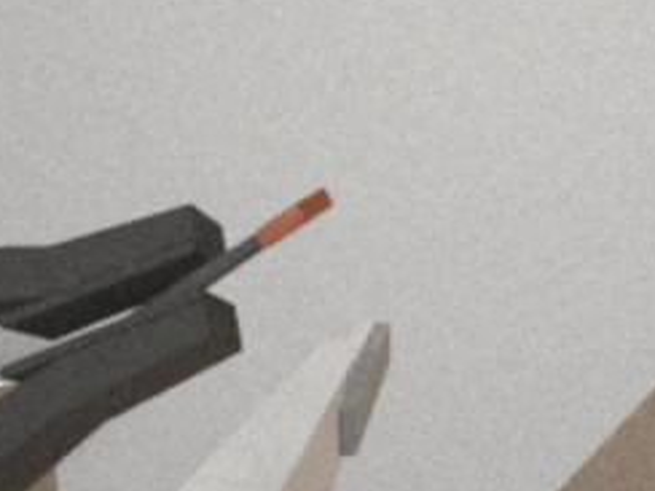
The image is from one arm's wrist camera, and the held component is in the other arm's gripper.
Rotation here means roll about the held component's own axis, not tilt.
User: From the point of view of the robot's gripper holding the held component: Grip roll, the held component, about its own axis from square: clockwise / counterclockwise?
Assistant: clockwise

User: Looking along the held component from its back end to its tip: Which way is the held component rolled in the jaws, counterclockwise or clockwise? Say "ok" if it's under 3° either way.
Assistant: clockwise
